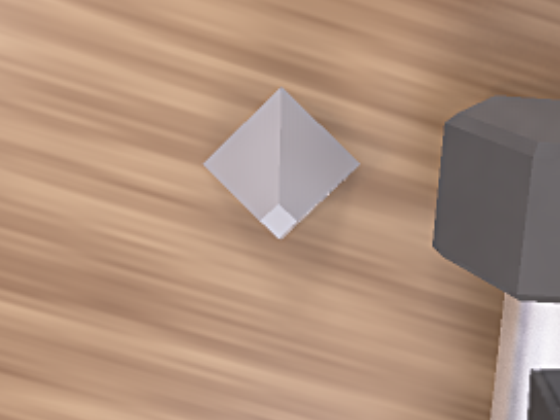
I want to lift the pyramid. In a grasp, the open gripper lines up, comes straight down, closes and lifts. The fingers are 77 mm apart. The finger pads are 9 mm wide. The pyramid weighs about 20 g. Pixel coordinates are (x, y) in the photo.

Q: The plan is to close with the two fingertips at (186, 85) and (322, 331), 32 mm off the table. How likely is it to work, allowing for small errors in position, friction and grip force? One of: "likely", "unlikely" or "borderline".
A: borderline
